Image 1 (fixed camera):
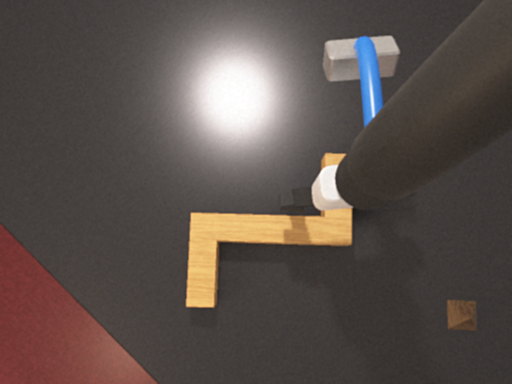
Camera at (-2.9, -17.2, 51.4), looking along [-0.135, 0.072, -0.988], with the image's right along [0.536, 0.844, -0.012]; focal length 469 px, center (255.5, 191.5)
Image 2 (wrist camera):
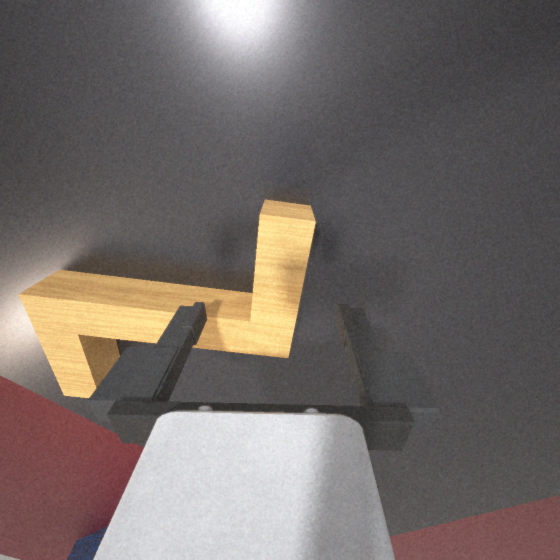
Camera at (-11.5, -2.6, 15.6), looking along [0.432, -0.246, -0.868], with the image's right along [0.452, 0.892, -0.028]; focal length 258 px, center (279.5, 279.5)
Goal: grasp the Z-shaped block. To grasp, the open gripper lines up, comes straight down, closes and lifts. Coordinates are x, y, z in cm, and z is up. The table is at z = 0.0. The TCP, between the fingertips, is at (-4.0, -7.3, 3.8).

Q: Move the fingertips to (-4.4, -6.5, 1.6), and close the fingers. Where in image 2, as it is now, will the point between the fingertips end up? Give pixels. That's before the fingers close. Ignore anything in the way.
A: (281, 282)

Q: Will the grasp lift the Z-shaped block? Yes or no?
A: Yes
